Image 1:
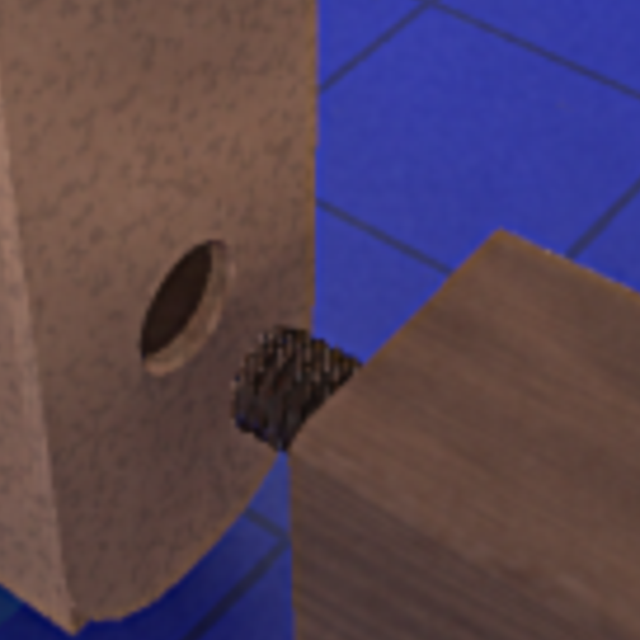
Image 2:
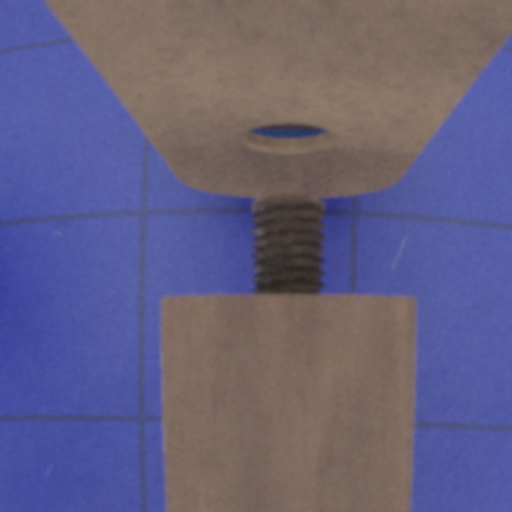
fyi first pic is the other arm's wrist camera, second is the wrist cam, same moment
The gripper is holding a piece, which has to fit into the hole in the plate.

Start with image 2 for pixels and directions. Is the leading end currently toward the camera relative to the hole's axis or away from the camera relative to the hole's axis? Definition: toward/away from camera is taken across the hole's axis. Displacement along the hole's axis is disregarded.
Away
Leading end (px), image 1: (264, 374)
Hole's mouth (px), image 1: (188, 307)
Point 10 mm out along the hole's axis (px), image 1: (282, 360)
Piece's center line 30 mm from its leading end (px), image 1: (580, 549)
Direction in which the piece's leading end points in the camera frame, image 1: [-0.77, -0.38, 0.51]
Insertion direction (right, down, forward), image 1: [-0.77, -0.40, 0.49]
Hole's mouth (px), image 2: (288, 139)
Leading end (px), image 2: (288, 202)
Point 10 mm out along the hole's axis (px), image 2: (288, 212)
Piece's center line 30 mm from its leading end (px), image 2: (288, 427)
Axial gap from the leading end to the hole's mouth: 8 mm
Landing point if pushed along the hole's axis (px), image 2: (288, 146)
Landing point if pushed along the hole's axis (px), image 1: (189, 332)
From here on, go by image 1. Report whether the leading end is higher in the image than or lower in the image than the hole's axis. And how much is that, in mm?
Lower, 2 mm
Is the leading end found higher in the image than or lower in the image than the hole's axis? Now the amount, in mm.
Lower, 2 mm
